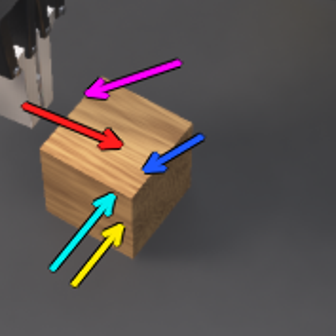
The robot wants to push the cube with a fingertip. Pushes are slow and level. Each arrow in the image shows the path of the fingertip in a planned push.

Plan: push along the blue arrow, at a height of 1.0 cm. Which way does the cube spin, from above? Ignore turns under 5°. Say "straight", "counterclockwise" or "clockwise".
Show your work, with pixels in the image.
The push goes from [200, 137] to [146, 169].
In the image, it goes mostly left.
The center of mass is at [117, 168]. Projected to the push's height, it's at [118, 187].
The push's line passes through the center of mass.
Pushing left, through the center of mass, slides it with almost no turn.
Answer: straight
